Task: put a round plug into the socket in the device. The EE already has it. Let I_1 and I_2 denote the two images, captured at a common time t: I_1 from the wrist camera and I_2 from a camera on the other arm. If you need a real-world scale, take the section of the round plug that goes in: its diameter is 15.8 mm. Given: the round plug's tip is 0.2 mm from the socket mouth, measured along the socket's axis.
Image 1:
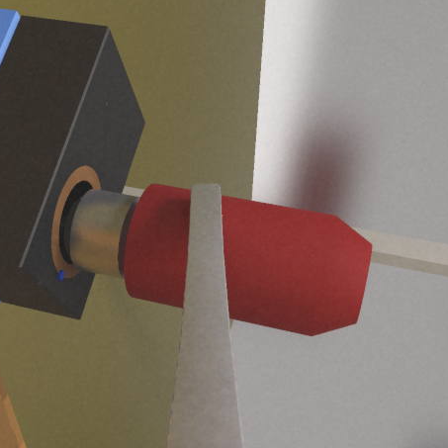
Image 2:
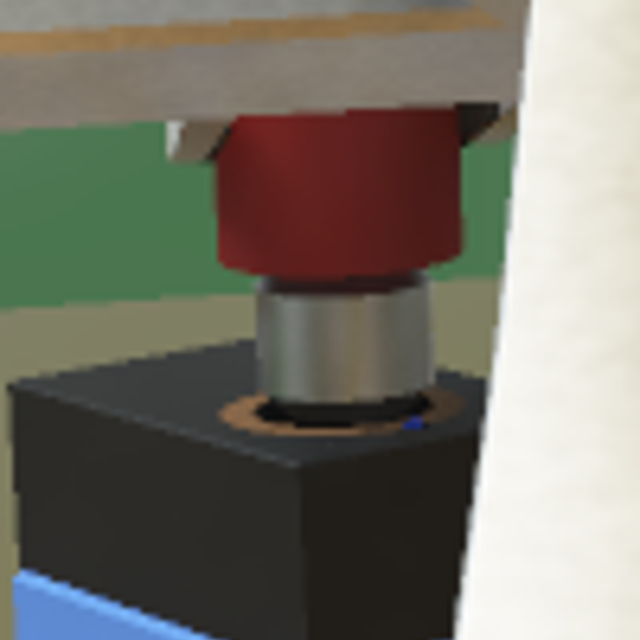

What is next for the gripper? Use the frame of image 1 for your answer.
Move the round plug 1.0 mm up in the image and 0.5 mm away from the camera. Then push it straight in.
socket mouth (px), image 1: (78, 222)
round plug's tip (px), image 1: (77, 227)
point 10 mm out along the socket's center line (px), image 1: (127, 232)
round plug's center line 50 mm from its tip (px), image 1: (338, 279)
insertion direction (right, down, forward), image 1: [-0.96, -0.19, 0.20]
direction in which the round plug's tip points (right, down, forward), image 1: [-0.96, -0.19, 0.20]
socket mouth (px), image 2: (343, 408)
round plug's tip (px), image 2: (348, 409)
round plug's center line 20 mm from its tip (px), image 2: (338, 188)
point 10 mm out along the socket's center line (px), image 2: (338, 299)
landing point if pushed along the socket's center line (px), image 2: (348, 410)
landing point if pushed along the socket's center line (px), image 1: (76, 227)

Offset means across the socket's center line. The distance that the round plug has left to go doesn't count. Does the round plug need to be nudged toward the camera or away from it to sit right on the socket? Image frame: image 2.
Away from it

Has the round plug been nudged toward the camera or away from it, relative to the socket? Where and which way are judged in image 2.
Toward it
